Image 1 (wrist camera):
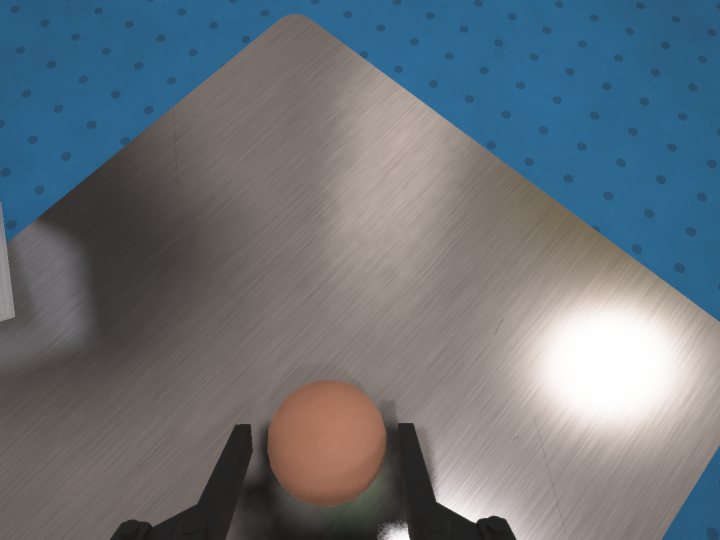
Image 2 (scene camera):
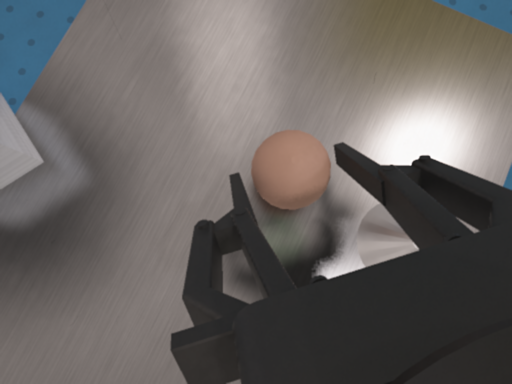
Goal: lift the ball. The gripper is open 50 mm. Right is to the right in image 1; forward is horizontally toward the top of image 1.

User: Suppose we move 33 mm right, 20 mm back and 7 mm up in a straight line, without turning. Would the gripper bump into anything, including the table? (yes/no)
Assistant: yes
